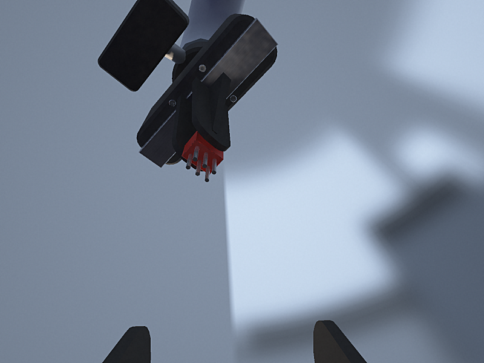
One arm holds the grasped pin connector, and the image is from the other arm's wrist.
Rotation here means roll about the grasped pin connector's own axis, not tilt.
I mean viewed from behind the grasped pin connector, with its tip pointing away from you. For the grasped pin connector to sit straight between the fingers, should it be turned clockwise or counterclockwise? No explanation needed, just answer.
Counterclockwise
